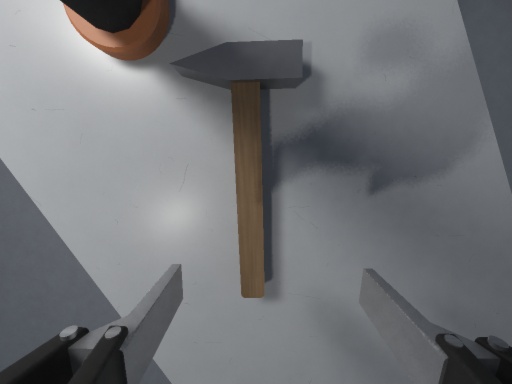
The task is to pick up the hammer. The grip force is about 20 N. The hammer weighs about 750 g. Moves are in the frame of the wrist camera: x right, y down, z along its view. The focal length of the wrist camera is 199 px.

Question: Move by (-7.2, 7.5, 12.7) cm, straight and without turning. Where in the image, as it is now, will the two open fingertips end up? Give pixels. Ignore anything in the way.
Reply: (162, 295) and (247, 297)

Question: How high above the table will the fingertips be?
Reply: 1.2 cm

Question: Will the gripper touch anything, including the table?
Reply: Yes

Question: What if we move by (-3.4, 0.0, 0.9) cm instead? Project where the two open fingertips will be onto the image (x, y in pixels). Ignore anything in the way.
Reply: (133, 275) and (298, 279)

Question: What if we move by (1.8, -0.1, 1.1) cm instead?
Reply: (216, 272) and (379, 276)

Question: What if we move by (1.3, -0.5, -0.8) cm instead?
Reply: (200, 279) and (391, 284)

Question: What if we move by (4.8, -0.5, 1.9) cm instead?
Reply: (263, 261) and (417, 265)

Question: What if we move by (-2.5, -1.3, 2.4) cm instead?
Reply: (160, 247) and (308, 251)

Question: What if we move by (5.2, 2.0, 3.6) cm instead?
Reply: (267, 285) and (403, 289)

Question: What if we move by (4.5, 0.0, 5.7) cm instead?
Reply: (257, 252) and (378, 255)

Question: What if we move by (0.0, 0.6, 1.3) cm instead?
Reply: (189, 282) and (350, 286)
